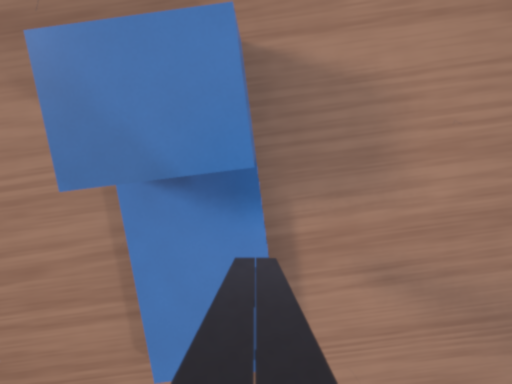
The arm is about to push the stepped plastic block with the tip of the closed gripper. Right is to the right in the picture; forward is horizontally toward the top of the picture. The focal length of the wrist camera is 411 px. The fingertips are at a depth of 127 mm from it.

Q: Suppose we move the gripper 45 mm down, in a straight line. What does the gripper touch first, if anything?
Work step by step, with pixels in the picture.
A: Path of the gripper's tip: (255, 267) to (255, 228)
Height above the table: 45 mm to 0 mm
After 33 mm, a finger hits the stepped plastic block at (243, 244).
Answer: The stepped plastic block
